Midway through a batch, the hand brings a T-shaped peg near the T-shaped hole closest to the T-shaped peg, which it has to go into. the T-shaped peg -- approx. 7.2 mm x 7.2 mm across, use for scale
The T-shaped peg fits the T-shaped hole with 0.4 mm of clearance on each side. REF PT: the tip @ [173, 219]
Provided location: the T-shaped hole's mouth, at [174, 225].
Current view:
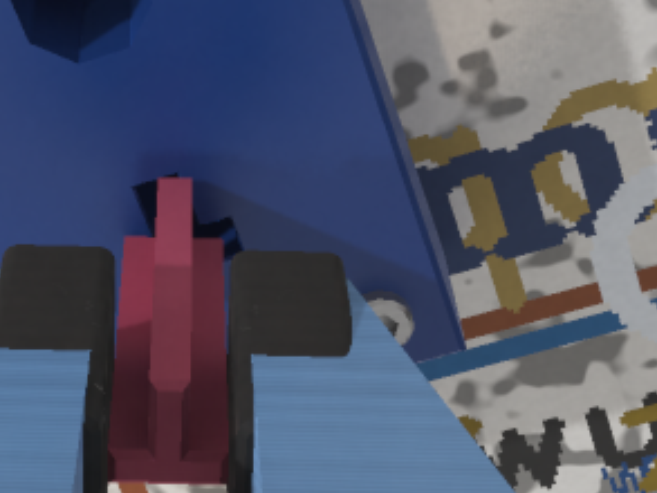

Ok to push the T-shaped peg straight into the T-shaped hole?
Not yet. Tilt the T-shaped peg's tail end 6.3° farther from the camera, pivoting on its tip. Twist it 20.5° counterclockwise, as seen from its tail end. Shift the T-shaped peg 0.8 mm farther from the camera. Then slide it straight in.
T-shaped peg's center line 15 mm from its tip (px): [171, 318]
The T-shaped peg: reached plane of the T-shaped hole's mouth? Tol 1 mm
yes
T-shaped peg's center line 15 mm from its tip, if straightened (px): [174, 339]
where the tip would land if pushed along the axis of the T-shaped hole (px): [173, 216]
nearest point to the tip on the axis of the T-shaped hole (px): [174, 229]
